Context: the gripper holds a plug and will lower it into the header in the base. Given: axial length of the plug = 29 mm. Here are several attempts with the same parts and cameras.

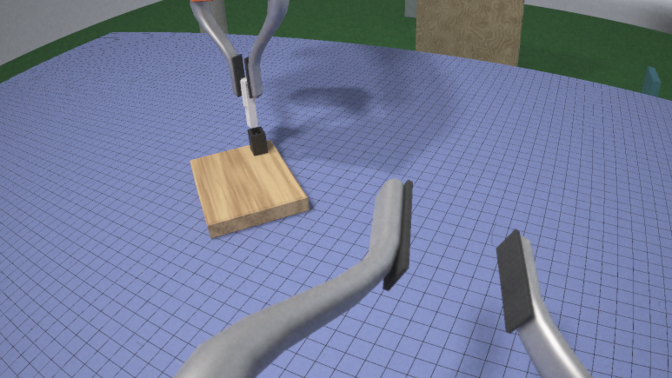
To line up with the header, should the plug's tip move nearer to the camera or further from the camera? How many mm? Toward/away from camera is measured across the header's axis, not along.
nearer, 6 mm
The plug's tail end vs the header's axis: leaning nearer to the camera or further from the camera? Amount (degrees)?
further, 5 deg
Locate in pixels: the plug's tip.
[252, 126]

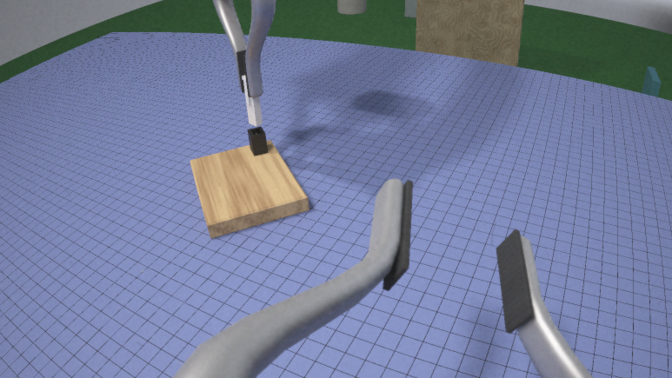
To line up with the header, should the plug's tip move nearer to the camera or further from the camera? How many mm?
further, 3 mm
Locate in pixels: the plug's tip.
[255, 124]

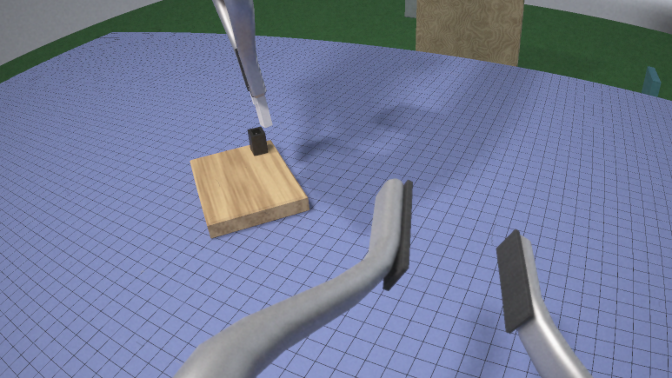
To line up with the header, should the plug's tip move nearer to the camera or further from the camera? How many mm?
further, 24 mm
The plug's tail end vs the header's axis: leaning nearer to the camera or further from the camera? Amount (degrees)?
further, 4 deg
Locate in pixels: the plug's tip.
[266, 125]
